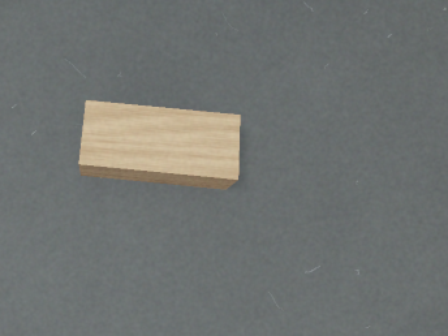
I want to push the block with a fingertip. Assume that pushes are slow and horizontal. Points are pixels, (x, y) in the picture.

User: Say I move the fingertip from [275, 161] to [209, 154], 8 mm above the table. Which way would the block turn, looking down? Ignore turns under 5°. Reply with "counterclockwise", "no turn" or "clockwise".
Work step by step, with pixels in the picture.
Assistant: In the picture, it goes mostly left.
The center of mass is at [157, 146].
The push's line passes through the center of mass.
Pushing left, through the center of mass, slides it with almost no turn.
Answer: no turn
